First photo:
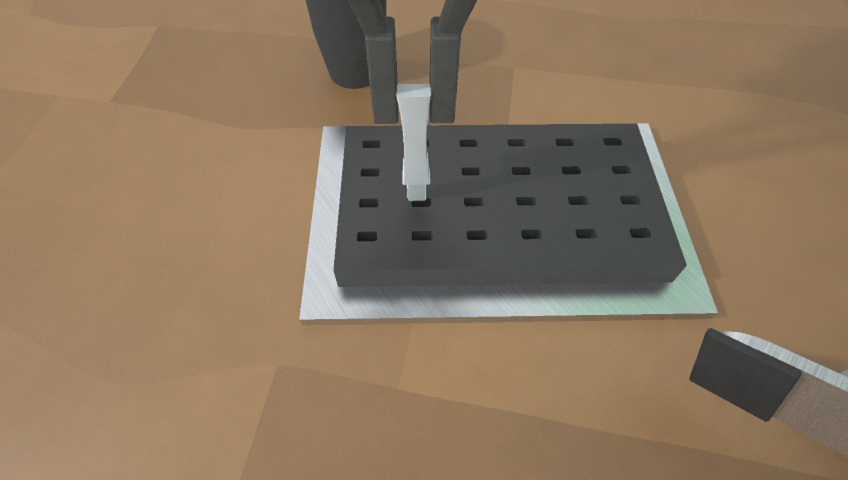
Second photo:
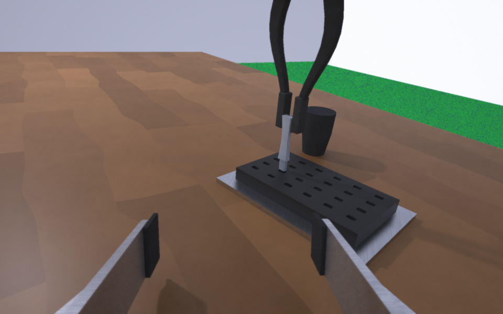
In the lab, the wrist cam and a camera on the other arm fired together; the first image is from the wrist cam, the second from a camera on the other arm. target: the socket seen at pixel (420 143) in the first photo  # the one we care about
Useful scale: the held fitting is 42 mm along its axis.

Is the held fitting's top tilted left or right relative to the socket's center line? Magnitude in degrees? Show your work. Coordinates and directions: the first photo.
Tip at (416, 197)
30 mm back along its center line: (414, 127)
If it were straight, that would be at (416, 126)
The difference has a component of 1.5 px left
At about 3.81 px/mm, that's 1.5 / 3.81 = 0.4 mm
Its top leans asin(0.4 / 30) = 1° that way, so its tip points right
Final answer: 1° left
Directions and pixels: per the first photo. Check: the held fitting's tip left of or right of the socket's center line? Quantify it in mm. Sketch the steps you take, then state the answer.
Tip at (416, 197), socket at (420, 143)
Gap along the axis ≈ 0.2 mm
Pushed straight in, it lands at (416, 197)
Its miss has a component of 3.4 px left
Scale that way ≈ 3.08 px/mm
Offset = 3.4 / 3.08 = 1.1 mm
Final answer: 1.1 mm left
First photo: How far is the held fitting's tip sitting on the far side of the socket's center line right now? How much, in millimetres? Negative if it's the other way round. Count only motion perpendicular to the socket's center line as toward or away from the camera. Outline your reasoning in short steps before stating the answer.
The first photo: tip at (416, 197), socket at (420, 143)
The second photo: tip at (282, 169), socket at (302, 162)
Let g be the gap along the axis, d the offset away from the first photo's camera, and s the offset to the right in the first photo
s ≈ -1.1 mm
In the first photo it looks -16.3 mm out along the axis: 0.7 g + 0.72 d = -16.3
In the second photo it looks -7.5 mm out along the axis: 0.91 g + 0.35 d - 0.23 s = -7.5
Solving: g = 0.3 mm, d = -22.9 mm
Final answer: -22.9
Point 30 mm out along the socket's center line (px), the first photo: (420, 70)
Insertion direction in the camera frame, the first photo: [-0.01, 0.55, 0.84]
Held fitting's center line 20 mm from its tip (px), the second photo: (285, 145)
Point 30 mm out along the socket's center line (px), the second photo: (307, 127)
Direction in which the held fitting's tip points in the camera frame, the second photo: [-0.06, 0.91, 0.42]
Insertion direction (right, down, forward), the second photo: [-0.07, 0.91, 0.42]
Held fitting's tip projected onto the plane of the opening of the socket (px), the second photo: (282, 169)
